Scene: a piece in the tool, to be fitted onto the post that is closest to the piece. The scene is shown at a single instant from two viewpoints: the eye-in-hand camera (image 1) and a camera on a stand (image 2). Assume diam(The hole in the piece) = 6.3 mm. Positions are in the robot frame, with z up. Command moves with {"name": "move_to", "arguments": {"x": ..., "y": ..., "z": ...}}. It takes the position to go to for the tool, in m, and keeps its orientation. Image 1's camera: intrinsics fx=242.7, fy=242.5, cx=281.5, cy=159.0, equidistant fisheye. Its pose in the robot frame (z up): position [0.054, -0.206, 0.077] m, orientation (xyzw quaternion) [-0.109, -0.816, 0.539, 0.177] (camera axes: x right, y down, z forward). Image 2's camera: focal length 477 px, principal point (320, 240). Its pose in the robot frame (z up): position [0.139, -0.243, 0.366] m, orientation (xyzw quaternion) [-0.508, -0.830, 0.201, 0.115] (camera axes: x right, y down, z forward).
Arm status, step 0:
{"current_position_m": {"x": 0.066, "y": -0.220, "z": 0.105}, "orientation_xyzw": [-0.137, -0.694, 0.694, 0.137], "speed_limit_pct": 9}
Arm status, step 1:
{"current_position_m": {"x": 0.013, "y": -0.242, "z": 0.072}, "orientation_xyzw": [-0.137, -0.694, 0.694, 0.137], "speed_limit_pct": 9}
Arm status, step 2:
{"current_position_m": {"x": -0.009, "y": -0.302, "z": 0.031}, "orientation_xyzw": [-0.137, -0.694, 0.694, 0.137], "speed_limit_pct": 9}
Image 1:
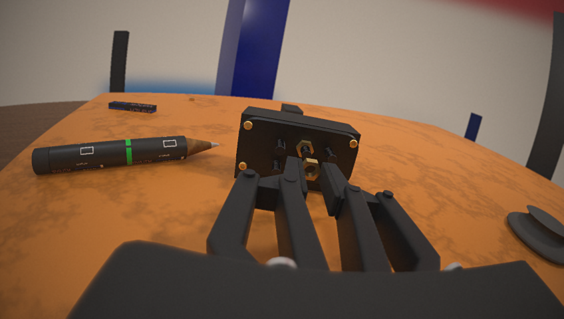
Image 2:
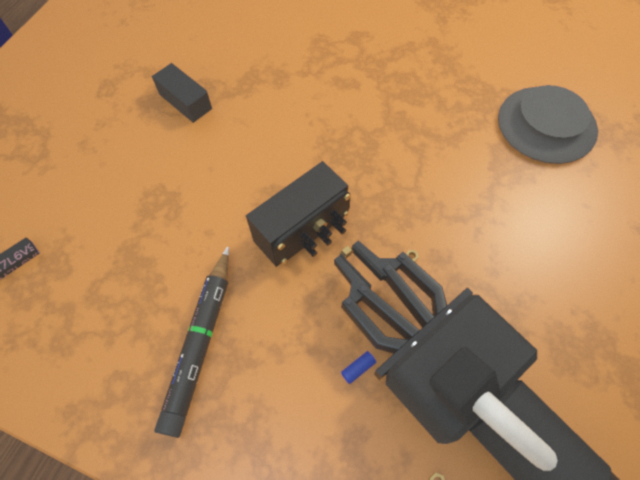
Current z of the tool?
0.031 m
